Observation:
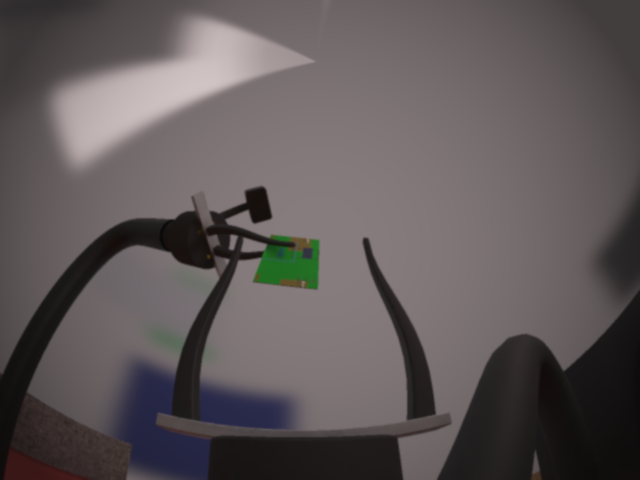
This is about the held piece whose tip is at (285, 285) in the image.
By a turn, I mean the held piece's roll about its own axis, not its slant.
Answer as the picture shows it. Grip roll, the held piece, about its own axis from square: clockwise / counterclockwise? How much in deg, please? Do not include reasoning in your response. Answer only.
Clockwise, 15°

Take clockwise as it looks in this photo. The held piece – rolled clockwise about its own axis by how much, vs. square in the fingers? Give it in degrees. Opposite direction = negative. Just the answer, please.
+15
